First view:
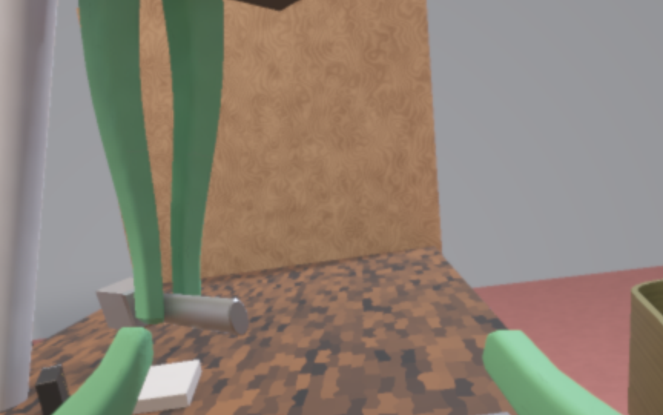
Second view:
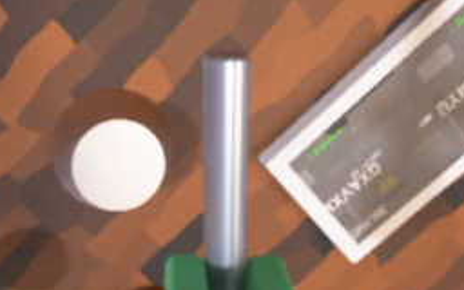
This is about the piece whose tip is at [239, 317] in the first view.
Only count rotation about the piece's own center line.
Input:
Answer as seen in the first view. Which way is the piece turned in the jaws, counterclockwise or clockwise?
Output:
Counterclockwise
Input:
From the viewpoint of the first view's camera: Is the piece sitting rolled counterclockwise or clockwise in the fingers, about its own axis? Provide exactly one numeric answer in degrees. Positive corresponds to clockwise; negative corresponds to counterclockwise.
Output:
-17
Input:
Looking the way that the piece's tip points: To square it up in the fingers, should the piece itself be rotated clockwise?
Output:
No
